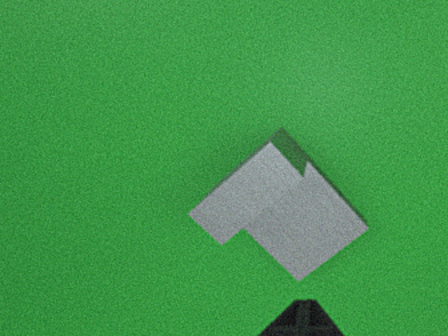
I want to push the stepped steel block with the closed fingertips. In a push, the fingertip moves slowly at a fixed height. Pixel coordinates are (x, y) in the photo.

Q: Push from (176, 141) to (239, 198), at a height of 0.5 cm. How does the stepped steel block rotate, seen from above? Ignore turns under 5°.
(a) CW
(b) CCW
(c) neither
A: b
